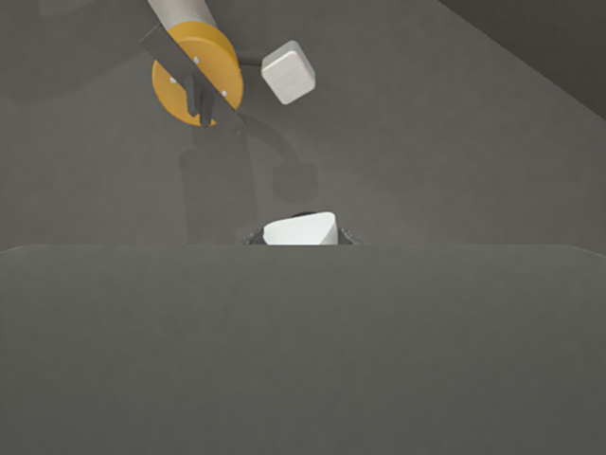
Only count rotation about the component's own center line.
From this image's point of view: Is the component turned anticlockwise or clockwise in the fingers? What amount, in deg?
11° anticlockwise
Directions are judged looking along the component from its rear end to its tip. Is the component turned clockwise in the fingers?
no
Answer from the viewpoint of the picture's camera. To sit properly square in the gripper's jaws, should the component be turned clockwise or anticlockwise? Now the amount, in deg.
11° clockwise
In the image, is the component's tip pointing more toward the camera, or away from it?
away
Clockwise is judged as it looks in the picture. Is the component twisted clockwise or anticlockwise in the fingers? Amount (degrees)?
11° anticlockwise
